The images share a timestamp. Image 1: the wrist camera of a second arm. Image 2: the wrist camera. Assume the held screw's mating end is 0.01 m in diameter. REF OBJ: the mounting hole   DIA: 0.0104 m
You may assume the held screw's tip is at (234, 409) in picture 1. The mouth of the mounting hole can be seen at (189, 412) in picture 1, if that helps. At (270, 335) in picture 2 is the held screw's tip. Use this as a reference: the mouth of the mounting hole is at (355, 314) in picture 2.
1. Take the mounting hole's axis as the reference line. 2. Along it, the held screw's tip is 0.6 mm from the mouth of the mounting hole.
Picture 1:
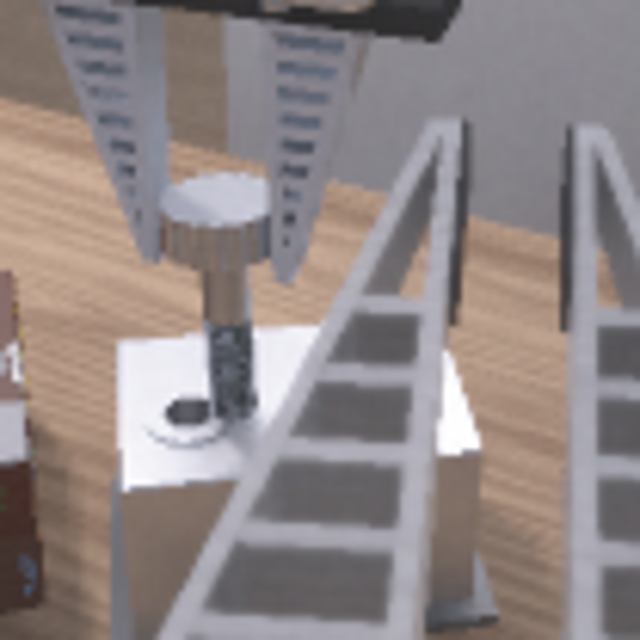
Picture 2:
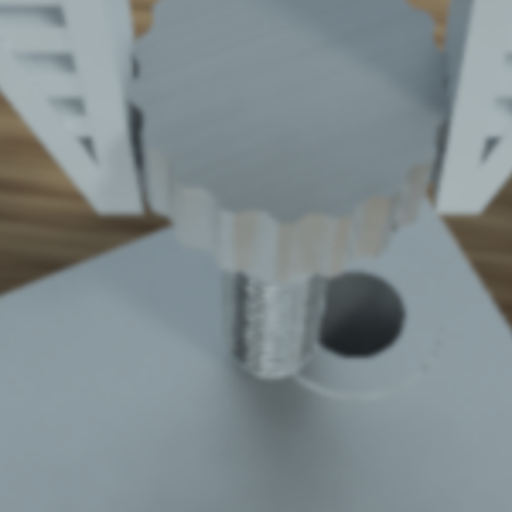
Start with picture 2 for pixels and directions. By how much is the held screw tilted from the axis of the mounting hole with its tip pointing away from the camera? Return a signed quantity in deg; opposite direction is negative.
5
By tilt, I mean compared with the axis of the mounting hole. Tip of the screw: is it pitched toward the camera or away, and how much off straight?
Away, 5°
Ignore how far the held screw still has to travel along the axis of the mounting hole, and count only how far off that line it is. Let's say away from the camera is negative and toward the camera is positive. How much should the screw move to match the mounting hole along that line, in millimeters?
-2.7 mm
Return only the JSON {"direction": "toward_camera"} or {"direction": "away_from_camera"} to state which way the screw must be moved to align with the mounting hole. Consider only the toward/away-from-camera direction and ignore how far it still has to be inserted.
{"direction": "away_from_camera"}
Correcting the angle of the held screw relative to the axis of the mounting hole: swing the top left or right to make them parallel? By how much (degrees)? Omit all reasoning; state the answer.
left, 3°
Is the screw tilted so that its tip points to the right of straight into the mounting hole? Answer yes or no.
no
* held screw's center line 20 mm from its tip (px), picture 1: (228, 327)
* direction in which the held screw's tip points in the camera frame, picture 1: [-0.01, 0.91, 0.41]
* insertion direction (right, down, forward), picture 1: [-0.05, 0.87, 0.49]
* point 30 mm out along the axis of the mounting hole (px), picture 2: (363, 152)
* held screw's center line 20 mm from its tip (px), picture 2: (277, 250)
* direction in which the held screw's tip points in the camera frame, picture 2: [-0.04, 0.43, 0.90]
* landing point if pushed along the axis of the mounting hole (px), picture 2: (271, 337)
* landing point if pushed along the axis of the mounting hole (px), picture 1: (234, 412)
